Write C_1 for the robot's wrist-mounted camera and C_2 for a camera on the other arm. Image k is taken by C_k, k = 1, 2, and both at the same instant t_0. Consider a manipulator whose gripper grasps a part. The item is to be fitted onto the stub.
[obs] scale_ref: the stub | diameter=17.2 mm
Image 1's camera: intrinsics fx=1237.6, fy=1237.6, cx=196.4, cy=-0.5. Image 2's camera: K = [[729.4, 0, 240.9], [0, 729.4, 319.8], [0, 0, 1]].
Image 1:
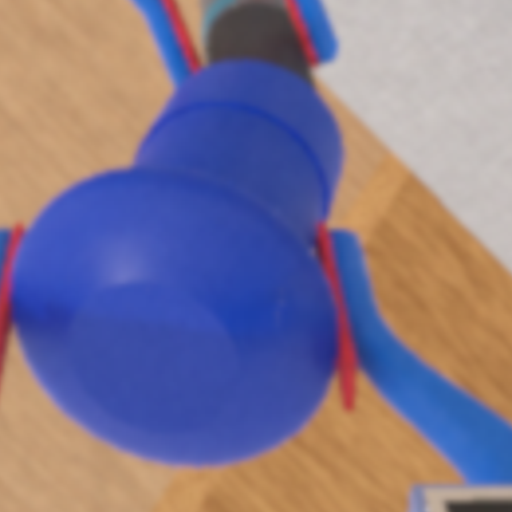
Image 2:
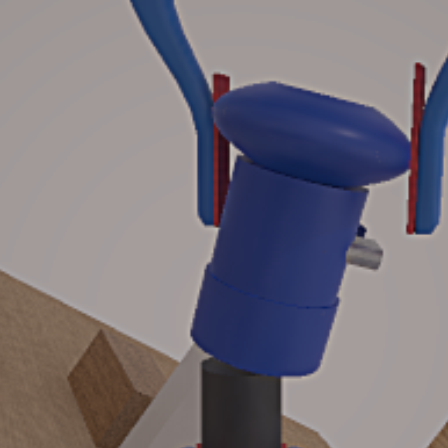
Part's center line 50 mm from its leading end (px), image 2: (321, 102)
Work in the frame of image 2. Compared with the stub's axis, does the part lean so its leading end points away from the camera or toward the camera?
Away
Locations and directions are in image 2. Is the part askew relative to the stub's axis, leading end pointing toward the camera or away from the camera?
Away
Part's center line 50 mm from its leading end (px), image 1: (156, 351)
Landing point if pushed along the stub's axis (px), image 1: (249, 134)
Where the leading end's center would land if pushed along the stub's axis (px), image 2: (255, 365)
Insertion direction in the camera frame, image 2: [0.00, 0.98, 0.21]
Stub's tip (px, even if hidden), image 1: (268, 132)
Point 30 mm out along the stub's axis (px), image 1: (285, 241)
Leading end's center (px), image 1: (250, 146)
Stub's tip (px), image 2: (241, 364)
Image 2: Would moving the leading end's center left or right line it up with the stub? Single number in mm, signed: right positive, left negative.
-3
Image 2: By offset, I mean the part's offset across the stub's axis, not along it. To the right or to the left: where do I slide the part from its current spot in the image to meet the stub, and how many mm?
To the left, 3 mm
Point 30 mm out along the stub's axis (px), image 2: (241, 219)
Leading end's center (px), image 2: (255, 348)
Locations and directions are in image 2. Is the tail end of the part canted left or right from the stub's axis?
Right
